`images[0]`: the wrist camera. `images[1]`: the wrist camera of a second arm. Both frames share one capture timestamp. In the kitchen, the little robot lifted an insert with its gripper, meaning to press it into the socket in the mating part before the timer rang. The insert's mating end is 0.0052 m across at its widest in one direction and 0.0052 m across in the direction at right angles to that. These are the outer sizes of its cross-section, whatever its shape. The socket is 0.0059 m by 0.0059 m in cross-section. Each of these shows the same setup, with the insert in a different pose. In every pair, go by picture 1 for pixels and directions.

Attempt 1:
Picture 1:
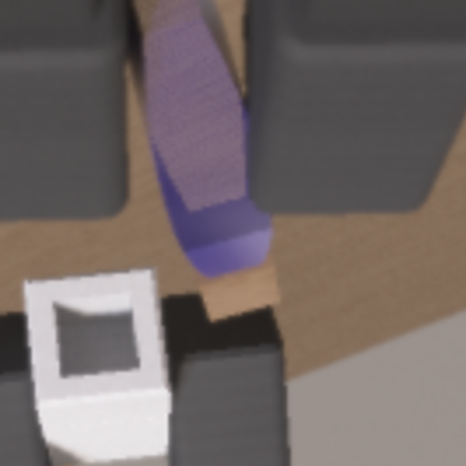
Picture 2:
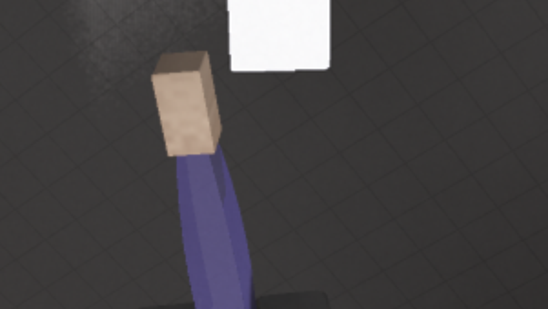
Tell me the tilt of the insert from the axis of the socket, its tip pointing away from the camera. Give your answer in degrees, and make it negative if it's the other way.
+1
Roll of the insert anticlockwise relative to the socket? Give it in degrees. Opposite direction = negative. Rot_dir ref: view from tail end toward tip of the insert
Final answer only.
+8
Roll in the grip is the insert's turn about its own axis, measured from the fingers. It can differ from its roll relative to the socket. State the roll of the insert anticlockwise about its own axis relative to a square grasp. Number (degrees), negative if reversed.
+13
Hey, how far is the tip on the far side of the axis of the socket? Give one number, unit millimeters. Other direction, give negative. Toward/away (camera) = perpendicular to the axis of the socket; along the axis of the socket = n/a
+4
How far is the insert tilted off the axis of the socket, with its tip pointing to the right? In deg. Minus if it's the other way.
+6
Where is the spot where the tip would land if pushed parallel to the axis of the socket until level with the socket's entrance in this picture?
(235, 287)

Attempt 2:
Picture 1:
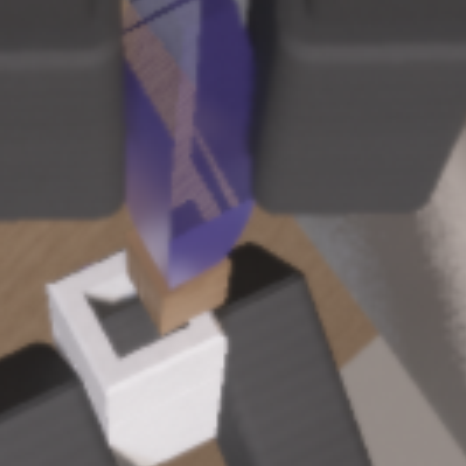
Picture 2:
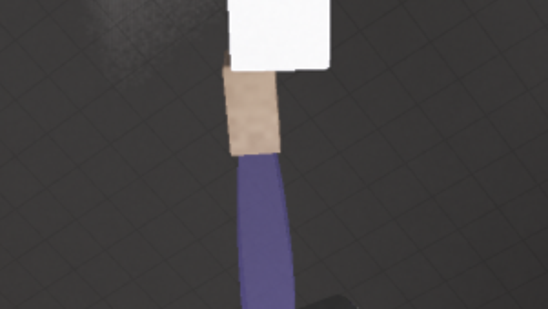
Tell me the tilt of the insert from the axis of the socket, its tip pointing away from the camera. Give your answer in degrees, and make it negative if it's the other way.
+6
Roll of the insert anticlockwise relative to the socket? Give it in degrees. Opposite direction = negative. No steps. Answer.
+2
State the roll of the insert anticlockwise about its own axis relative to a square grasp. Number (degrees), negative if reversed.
+27
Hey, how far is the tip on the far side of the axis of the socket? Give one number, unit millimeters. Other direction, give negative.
+1
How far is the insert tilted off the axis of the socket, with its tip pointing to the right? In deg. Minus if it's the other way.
0
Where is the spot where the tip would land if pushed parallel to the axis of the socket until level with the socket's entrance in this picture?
(175, 292)
